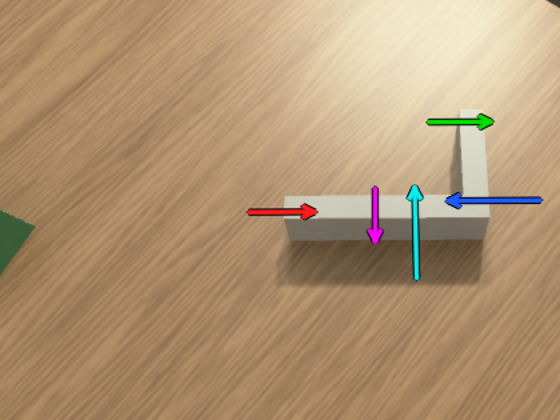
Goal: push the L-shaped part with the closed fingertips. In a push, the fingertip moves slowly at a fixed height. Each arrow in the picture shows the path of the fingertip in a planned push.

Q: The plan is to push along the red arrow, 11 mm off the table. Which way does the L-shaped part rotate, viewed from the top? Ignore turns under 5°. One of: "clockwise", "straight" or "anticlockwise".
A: straight
